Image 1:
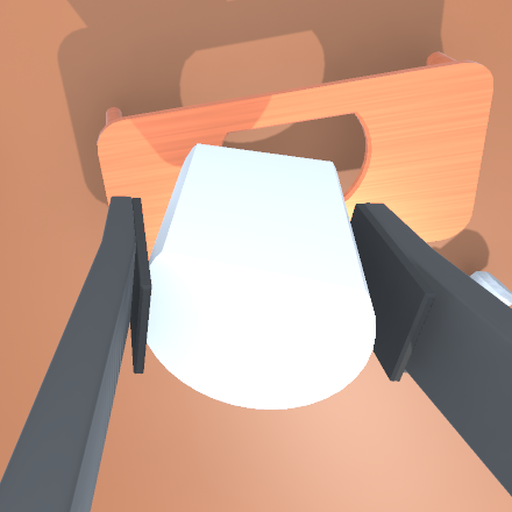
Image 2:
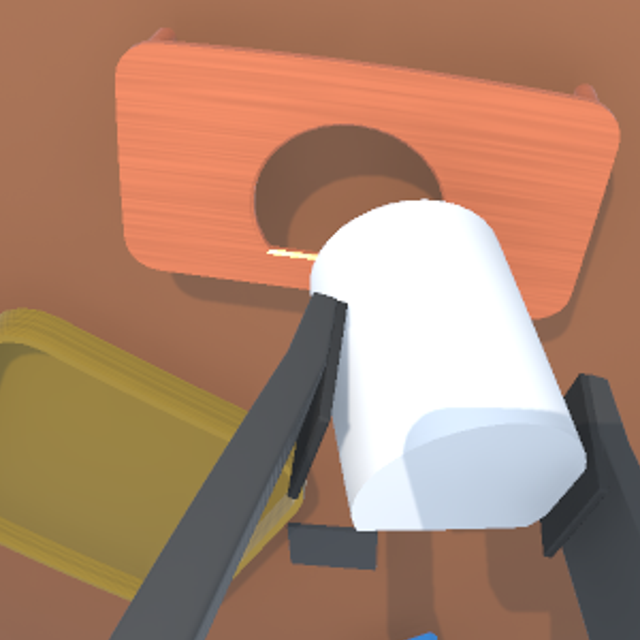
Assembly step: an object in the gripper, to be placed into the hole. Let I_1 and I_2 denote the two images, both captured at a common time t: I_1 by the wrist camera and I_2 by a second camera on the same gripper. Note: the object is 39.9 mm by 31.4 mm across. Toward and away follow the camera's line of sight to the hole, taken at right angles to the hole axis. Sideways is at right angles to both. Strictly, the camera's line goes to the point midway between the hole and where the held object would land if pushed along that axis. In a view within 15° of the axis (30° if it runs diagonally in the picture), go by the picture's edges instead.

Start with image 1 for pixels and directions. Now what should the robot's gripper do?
Swing the object's rear end 11 degrees right and 12 degrees to the far side, pivoting on its leading end. Roll it 12 degrees counterclockwise, as seen from its rear end. Shift the object 12.0 mm right and 8.1 mm to the far side. Then guide it straight in.

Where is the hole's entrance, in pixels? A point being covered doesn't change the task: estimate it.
(292, 164)

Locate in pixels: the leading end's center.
(255, 192)

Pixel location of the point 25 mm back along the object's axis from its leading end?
(252, 242)

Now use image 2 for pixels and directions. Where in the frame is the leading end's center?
(406, 276)

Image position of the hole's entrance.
(347, 214)

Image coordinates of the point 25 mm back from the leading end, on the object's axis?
(434, 370)

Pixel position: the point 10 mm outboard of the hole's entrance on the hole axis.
(342, 239)

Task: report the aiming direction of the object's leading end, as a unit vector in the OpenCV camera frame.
[-0.23, -0.72, 0.65]

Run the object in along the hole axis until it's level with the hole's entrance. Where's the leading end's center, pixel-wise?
(409, 233)

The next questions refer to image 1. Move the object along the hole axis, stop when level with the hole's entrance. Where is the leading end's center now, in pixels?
(241, 163)
